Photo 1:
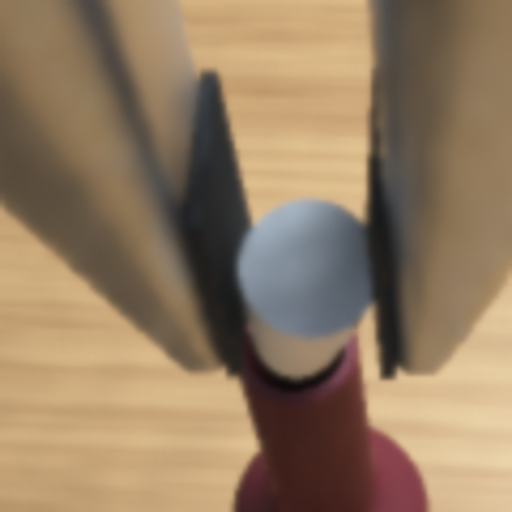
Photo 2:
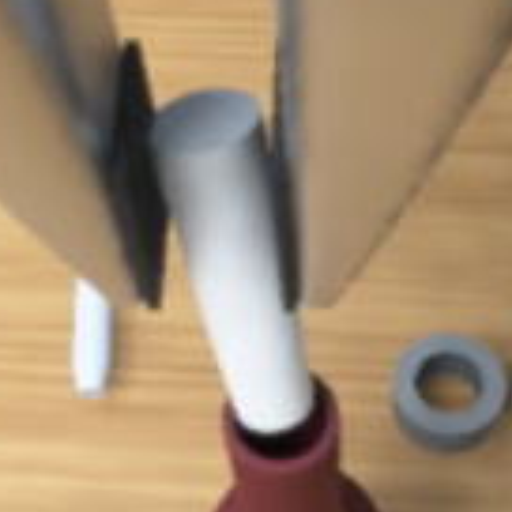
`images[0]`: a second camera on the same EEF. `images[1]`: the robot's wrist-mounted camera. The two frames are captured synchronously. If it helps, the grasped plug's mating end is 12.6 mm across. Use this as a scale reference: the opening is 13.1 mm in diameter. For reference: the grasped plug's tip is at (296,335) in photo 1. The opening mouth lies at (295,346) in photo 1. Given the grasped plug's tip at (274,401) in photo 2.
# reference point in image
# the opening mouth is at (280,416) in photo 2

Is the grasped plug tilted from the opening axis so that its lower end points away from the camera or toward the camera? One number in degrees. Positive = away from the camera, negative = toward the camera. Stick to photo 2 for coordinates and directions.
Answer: -21
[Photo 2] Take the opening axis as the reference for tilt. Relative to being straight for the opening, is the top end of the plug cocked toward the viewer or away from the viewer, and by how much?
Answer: Away from the viewer, 21°
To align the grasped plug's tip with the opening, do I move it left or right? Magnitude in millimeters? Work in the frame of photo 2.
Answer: right, 1 mm
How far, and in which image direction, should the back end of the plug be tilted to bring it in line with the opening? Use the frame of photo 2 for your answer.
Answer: 5° to the right
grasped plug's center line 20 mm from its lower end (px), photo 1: (302,310)
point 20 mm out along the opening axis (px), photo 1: (278,264)
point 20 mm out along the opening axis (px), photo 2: (272,350)
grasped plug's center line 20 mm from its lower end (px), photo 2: (245,288)
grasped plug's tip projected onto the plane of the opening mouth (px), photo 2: (276,413)
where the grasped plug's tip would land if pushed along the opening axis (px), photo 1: (299,349)
